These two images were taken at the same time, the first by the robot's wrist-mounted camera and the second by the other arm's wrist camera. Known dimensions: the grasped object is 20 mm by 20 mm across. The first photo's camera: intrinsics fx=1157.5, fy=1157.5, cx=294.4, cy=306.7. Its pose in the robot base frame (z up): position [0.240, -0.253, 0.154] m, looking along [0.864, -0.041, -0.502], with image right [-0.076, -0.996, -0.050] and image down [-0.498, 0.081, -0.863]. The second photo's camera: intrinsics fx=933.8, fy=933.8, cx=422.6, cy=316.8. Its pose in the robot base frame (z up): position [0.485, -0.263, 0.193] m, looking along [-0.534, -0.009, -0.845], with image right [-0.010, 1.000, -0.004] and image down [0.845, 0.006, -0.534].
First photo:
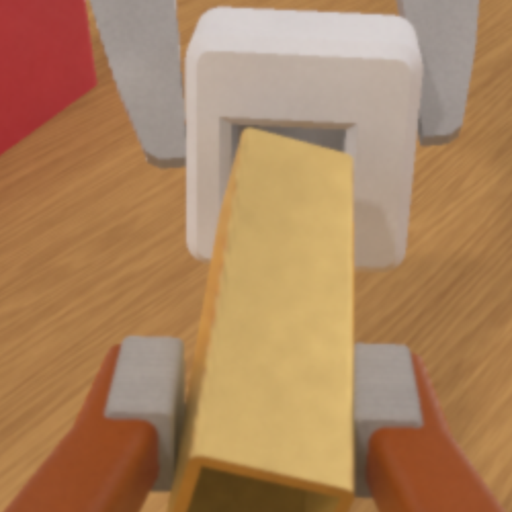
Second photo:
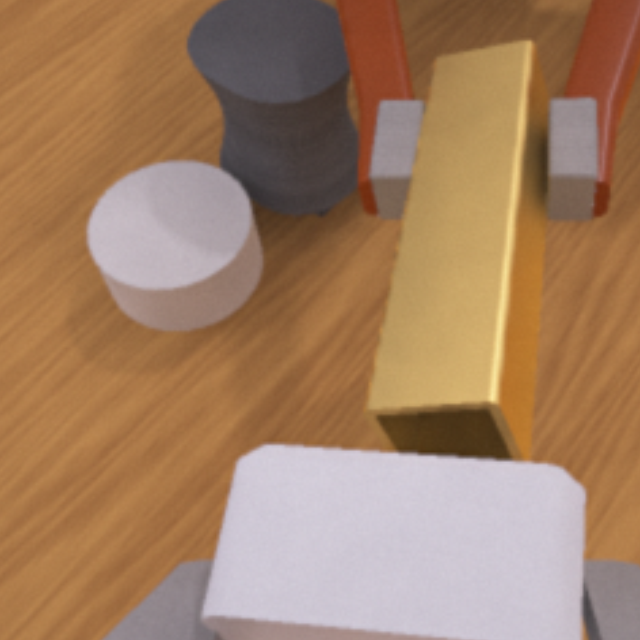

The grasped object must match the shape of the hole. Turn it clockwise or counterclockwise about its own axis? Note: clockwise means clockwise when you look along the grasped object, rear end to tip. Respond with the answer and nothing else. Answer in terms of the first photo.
Counterclockwise

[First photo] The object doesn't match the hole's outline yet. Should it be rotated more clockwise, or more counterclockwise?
It should be rotated more counterclockwise.

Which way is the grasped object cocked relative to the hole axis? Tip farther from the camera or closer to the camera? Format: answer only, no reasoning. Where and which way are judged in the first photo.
Closer

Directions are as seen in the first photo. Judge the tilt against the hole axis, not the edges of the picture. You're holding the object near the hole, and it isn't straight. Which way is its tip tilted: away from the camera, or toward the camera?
toward

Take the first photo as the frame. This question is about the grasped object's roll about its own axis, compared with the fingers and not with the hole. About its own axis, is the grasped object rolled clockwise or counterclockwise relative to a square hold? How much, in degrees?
Clockwise, 13.3 degrees

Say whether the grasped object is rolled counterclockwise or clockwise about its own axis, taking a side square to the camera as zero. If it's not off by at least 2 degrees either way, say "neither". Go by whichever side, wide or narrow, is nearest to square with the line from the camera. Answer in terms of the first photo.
Clockwise
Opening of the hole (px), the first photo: (286, 184)
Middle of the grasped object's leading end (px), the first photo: (284, 189)
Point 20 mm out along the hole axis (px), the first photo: (281, 229)
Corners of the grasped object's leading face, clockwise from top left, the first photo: (244, 126), (355, 156), (323, 248), (217, 221)
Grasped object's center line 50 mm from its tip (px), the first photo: (268, 367)
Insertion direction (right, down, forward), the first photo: [0.03, -0.48, 0.88]
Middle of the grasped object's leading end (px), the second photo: (448, 443)
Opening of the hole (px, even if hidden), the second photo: (442, 523)
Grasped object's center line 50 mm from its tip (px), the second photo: (480, 200)
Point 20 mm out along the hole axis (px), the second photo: (456, 397)
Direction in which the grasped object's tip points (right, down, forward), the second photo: [-0.13, 0.78, -0.61]
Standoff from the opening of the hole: 10.8 mm
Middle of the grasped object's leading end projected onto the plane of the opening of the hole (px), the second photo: (440, 515)
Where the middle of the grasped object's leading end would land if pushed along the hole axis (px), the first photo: (287, 166)

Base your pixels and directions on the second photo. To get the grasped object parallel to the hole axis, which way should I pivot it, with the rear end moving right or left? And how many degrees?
Left, 1.1 degrees

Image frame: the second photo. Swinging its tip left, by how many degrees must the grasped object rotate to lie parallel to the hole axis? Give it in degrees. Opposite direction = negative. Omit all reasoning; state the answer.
-1.1
